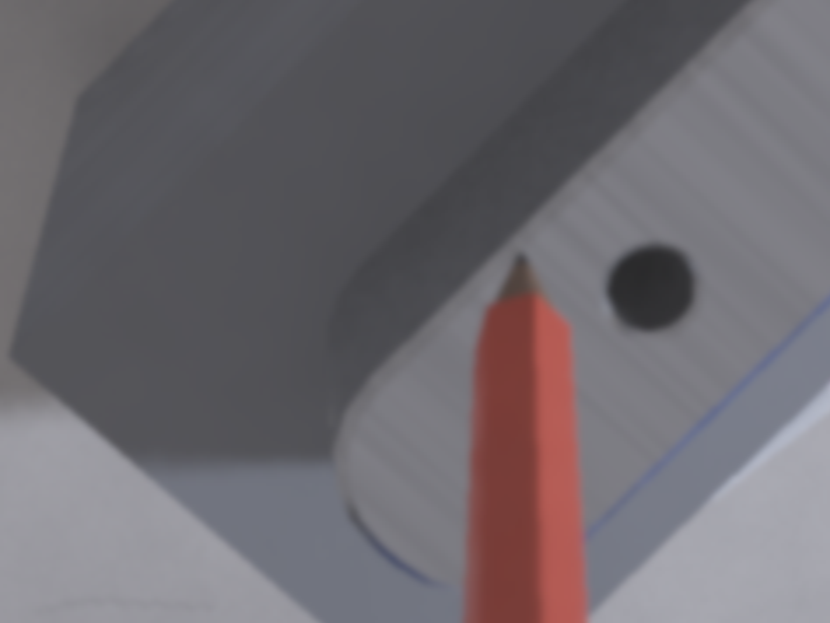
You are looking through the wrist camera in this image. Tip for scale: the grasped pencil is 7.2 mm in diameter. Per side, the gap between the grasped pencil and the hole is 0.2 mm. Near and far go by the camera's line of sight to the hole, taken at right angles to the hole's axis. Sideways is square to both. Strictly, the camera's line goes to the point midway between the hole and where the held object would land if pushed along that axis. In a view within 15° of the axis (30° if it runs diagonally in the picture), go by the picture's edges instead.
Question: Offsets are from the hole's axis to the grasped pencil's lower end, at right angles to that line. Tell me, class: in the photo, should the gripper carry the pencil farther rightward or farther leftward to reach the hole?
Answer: It should carry it farther rightward.
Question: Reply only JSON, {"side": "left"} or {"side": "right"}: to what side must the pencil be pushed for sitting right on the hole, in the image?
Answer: {"side": "right"}
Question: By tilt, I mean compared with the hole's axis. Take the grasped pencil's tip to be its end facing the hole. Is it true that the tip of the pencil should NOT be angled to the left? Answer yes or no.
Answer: no
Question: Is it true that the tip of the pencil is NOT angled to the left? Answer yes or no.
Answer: yes
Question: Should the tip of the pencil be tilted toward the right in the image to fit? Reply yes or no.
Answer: no
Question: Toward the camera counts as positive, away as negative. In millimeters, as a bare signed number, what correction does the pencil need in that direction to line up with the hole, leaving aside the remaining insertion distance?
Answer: -10.3
